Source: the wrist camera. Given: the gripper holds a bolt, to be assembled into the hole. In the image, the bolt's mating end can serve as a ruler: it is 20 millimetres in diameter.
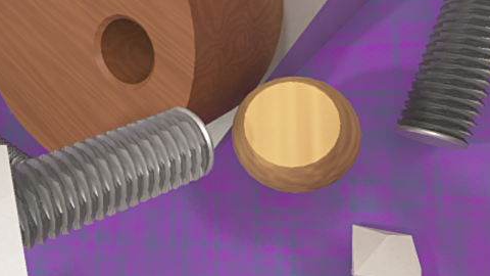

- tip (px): (189, 141)
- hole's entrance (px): (122, 53)
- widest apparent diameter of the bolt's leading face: 70 px
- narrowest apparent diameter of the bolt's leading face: 41 px
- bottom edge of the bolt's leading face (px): (202, 174)
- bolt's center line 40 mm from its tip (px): (56, 192)
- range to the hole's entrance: 17.4 cm
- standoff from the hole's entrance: 13.3 mm
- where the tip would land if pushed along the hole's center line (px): (217, 124)
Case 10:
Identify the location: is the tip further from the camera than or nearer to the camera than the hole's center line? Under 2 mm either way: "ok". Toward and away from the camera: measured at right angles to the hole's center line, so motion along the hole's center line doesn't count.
nearer
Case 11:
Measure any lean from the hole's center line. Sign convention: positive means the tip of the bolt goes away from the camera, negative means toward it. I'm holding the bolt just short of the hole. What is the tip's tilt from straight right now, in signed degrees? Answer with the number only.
-14
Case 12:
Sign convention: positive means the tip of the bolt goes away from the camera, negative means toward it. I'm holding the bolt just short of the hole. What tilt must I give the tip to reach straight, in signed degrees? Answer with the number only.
14
